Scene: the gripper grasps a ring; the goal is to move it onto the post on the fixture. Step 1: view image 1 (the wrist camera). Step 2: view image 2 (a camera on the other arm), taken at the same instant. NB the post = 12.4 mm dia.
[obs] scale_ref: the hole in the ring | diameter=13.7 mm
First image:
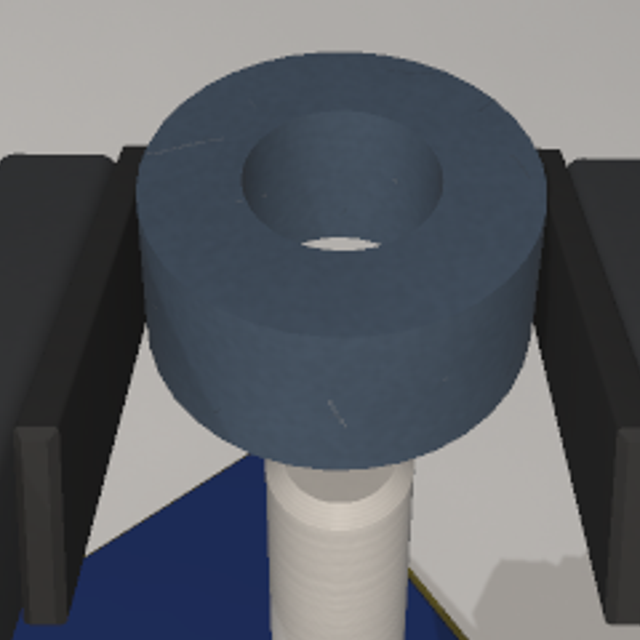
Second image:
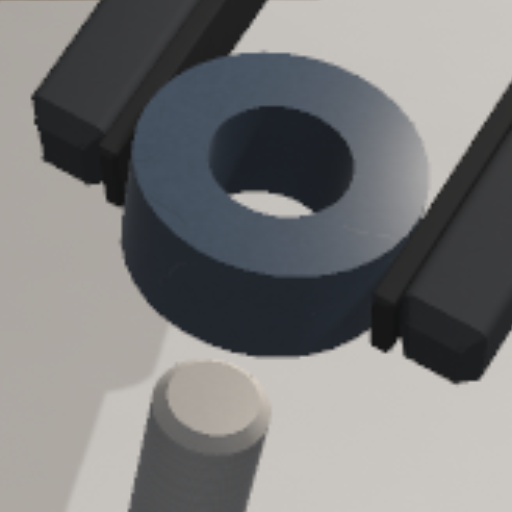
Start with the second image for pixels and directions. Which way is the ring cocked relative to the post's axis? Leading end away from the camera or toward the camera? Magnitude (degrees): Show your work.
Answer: Leading end at (262, 245)
10 mm back along its center line: (277, 178)
If it were straight, that would be at (279, 176)
The difference has a component of 2.2 px toward the camera
At about 7.76 px/mm, that's 2.2 / 7.76 = 0.3 mm
Its rear end leans asin(0.3 / 10) = 2° that way, so its leading end points away from the camera
=> Away, 2°
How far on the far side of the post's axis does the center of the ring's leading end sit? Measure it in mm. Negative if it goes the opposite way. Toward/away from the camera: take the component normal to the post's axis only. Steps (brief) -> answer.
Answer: The second image: leading end at (262, 245), post at (213, 397)
The first image: leading end at (340, 306), post at (340, 450)
Let g be the gap along the axis, d the offset away from the second image's camera, and s the offset to the right in the second image
s ≈ 1.2 mm
In the second image it looks 15.5 mm out along the axis: 0.62 g + 0.79 d = 15.5
In the first image it looks 9.7 mm out along the axis: 0.58 g - 0.77 d - 0.28 s = 9.7
Solving: g = 21.2 mm, d = 3.0 mm
=> 3.0
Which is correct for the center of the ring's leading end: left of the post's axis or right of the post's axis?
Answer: Right
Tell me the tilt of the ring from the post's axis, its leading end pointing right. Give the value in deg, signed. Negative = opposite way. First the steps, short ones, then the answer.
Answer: Leading end at (262, 245)
10 mm back along its center line: (277, 178)
If it were straight, that would be at (279, 176)
The difference has a component of 1.9 px left
At about 10.72 px/mm, that's 1.9 / 10.72 = 0.2 mm
Its rear end leans asin(0.2 / 10) = 1° that way, so its leading end points right
=> 1
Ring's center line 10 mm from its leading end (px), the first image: (342, 203)
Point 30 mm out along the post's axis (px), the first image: (343, 188)
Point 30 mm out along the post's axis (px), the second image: (259, 205)
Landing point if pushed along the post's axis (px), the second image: (230, 379)
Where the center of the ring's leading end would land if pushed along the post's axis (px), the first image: (338, 485)
